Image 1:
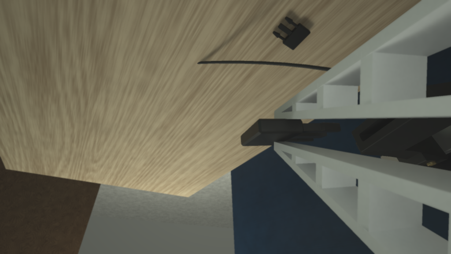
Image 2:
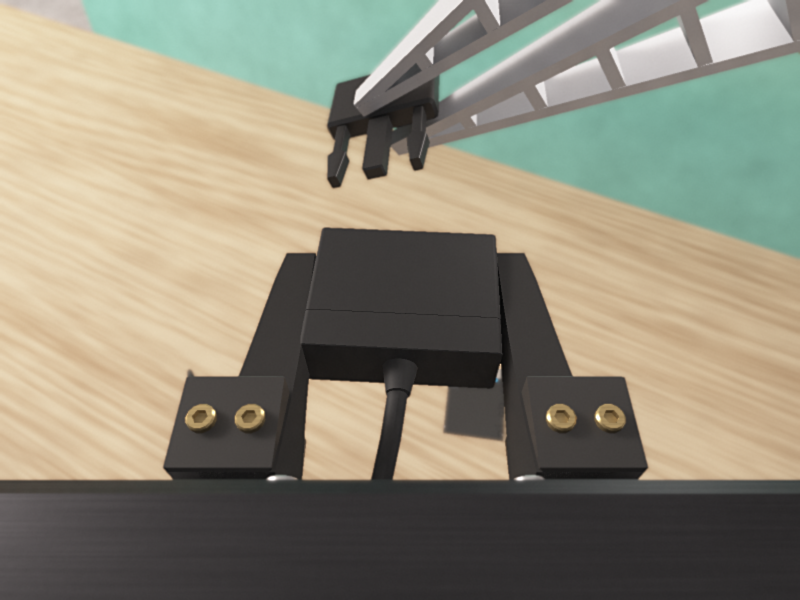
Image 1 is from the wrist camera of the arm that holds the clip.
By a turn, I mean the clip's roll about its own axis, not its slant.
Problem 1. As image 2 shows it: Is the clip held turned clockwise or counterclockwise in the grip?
clockwise
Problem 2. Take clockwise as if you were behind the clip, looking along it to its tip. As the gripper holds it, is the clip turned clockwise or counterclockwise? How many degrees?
18° counterclockwise
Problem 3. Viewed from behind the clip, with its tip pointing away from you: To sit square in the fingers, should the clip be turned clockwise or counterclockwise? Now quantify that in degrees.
18° clockwise
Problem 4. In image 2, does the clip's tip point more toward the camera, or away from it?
toward
